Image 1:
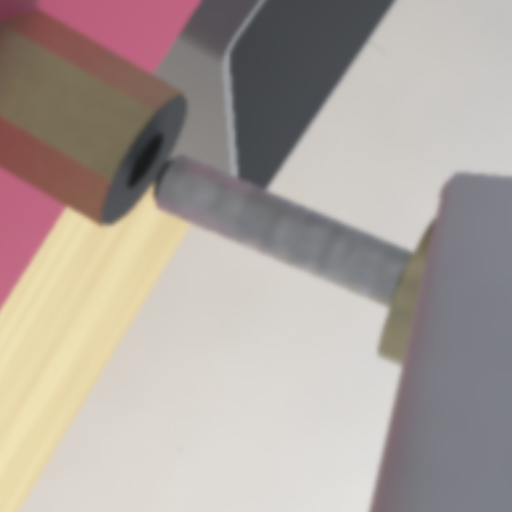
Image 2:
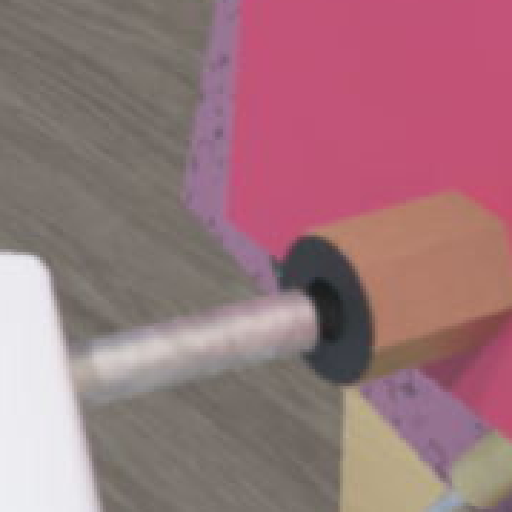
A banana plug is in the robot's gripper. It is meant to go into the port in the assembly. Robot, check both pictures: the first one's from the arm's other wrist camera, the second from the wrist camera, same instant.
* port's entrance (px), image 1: x=145, y=160
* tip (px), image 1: x=162, y=178
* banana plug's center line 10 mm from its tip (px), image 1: x=299, y=236
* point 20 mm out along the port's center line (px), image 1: x=405, y=311
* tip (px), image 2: x=309, y=317
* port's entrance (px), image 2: x=325, y=310
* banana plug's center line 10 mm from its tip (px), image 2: x=166, y=353
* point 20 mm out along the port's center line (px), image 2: x=53, y=392
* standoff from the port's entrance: 1.6 mm
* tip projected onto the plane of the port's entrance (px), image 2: x=330, y=311
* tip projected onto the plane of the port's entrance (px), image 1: x=141, y=166
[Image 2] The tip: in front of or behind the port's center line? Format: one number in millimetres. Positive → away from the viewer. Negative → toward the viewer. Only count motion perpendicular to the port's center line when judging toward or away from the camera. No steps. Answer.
-0.5
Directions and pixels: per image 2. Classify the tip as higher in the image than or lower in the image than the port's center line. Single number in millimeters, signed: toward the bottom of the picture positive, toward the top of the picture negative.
0.2
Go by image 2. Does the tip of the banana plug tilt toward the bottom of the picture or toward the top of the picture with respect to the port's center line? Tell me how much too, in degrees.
3° down
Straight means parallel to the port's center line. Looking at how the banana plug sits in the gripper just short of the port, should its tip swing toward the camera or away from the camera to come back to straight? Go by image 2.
Its tip should swing 7° away from the camera.
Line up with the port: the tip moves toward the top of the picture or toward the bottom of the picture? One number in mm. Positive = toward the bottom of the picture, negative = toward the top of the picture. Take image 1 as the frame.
-0.5
